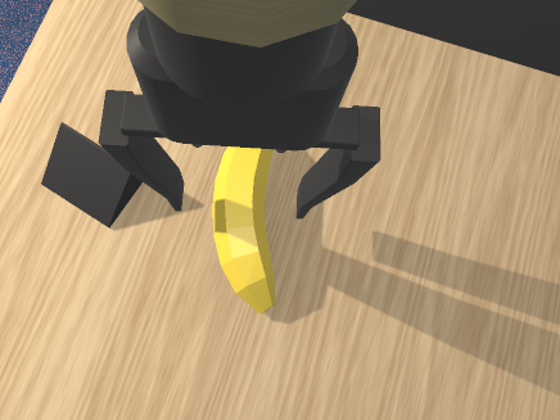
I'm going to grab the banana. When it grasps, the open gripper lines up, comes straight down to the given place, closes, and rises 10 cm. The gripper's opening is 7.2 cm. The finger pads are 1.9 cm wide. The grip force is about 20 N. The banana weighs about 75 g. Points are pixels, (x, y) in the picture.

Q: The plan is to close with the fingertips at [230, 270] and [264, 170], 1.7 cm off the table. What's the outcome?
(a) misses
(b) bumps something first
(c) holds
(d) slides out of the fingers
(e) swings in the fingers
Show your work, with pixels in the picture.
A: Way in: a finger hits the banana at [257, 160].
Answer: b
